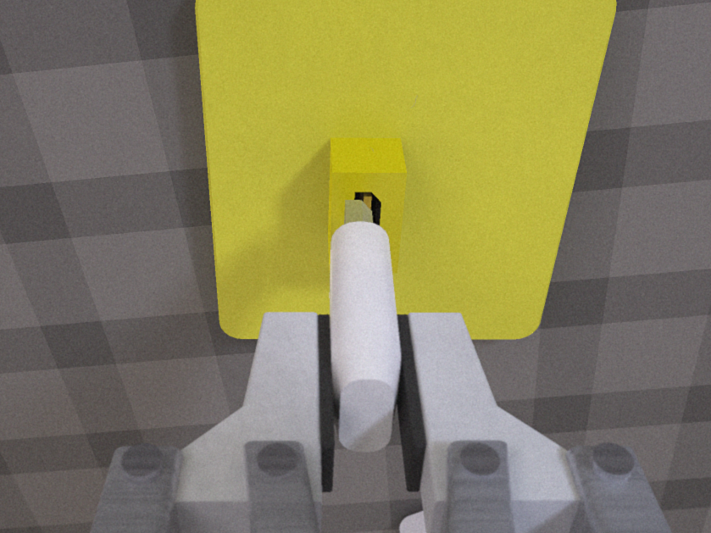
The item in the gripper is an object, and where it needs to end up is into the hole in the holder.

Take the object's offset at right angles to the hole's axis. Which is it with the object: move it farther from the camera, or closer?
Move it farther from the camera, 3 mm.
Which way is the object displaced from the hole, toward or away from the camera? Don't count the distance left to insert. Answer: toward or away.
toward
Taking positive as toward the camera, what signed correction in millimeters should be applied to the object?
-3 mm
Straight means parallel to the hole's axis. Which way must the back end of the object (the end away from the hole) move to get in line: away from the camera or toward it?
Away from the camera
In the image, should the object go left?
No
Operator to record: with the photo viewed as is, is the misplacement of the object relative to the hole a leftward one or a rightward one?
Leftward
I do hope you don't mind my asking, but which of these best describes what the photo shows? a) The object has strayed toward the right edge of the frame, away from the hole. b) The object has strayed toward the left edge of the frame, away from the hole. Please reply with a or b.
b
